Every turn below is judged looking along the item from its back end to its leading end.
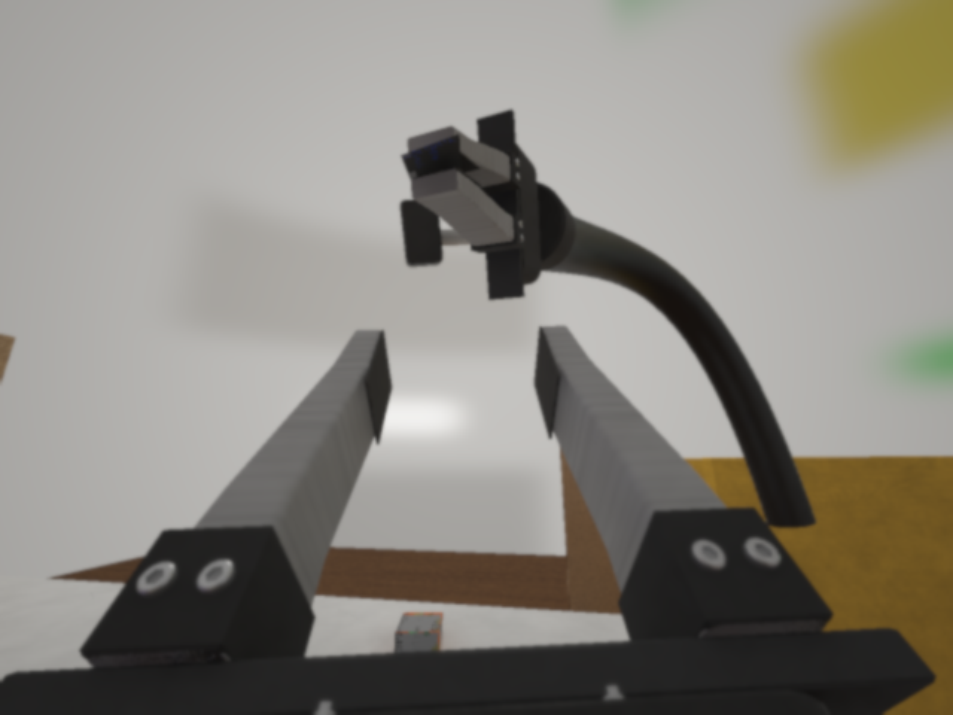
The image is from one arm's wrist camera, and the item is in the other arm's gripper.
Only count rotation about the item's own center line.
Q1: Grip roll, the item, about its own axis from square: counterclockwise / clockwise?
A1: clockwise
